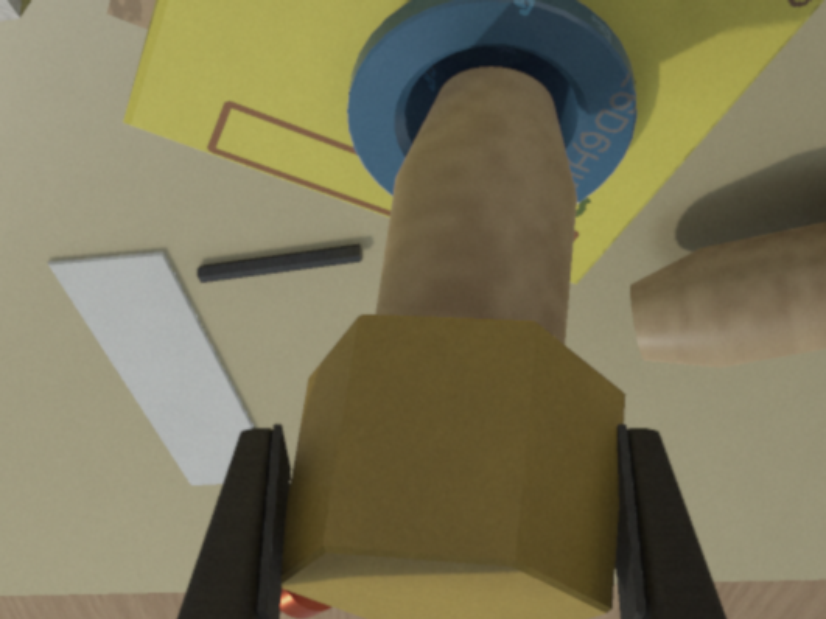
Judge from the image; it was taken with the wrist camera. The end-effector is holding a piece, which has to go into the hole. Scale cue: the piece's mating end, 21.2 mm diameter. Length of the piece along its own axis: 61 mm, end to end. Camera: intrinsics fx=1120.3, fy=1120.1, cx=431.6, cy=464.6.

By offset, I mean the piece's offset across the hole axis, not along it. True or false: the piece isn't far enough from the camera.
True
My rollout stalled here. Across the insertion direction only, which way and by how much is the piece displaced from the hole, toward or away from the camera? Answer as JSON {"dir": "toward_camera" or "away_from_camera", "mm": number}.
{"dir": "toward_camera", "mm": 5.2}
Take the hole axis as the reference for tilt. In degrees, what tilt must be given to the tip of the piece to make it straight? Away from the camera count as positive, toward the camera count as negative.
+12.0°
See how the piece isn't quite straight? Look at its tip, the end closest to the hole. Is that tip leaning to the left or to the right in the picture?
Right
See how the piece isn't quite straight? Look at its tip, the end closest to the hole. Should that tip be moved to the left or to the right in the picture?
Left
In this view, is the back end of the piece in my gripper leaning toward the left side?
Yes
